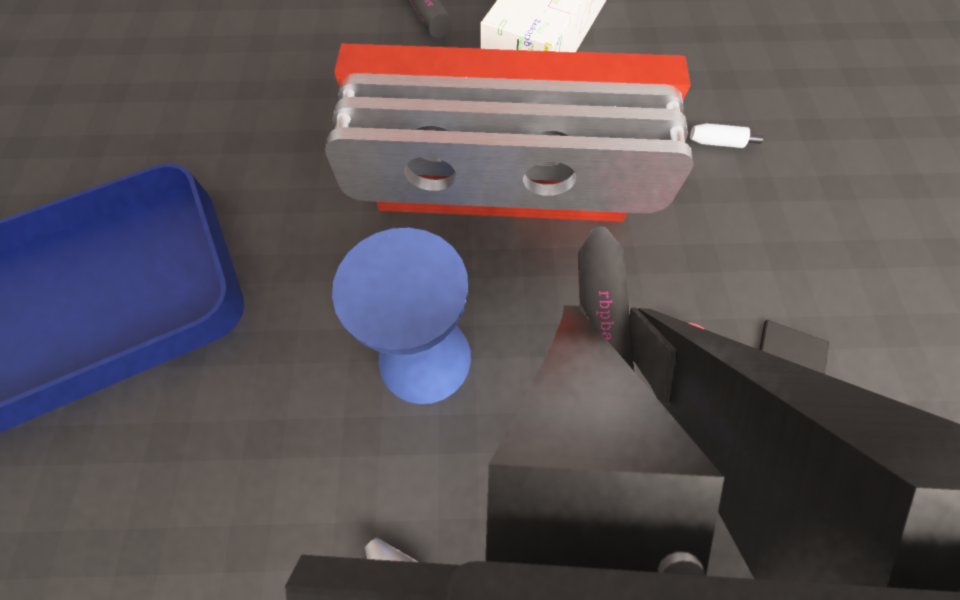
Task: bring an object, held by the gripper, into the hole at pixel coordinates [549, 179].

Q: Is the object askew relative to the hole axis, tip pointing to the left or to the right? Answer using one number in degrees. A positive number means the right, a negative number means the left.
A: 0

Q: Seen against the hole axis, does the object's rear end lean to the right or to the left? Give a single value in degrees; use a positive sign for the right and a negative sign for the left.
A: 0

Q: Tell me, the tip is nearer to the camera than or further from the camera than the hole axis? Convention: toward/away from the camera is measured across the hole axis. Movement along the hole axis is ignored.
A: further

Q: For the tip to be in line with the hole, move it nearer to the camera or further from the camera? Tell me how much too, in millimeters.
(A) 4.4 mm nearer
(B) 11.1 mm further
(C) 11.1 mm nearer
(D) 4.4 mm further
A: C

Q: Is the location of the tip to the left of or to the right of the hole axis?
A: right

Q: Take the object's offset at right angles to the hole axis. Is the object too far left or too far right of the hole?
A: right
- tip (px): (599, 231)
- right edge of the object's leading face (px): (607, 230)
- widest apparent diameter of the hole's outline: 53 px
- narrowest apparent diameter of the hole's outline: 33 px
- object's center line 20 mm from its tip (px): (601, 274)
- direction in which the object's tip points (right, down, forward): [0.06, -0.90, 0.43]
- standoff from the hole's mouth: 19.4 mm
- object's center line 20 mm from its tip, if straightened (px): (602, 274)
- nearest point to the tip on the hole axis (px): (550, 219)
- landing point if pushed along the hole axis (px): (596, 192)
